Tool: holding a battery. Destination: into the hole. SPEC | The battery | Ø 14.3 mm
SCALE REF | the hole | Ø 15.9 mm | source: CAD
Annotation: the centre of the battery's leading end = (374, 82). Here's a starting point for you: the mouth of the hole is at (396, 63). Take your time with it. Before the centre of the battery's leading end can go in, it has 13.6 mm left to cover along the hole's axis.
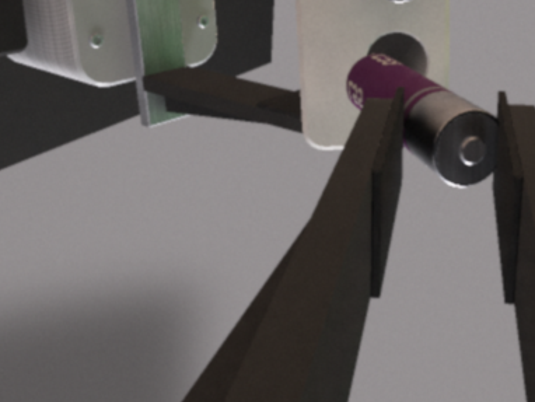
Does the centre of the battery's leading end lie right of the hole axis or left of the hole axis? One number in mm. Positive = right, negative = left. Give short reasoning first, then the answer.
Leading end at (374, 82), hole at (396, 63)
Gap along the axis ≈ 13.6 mm
Pushed straight in, it lands at (372, 68)
Its miss has a component of 24.7 px left
Scale that way ≈ 3.9 px/mm
Offset = 24.7 / 3.9 = 6.3 mm
Answer: -6.3
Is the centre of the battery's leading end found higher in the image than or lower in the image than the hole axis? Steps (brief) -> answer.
Leading end at (374, 82), hole at (396, 63)
Gap along the axis ≈ 13.6 mm
Pushed straight in, it lands at (372, 68)
Its miss has a component of 4.7 px down in the image
Scale that way ≈ 3.77 px/mm
Offset = 4.7 / 3.77 = 1.2 mm
Answer: Lower
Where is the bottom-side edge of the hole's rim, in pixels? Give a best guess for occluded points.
(397, 92)
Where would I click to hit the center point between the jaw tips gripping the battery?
(449, 137)
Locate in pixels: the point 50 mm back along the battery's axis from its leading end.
(470, 148)
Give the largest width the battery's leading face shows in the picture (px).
60 px
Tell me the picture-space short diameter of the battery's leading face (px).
55 px
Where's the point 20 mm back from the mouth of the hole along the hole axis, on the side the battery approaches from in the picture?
(403, 84)
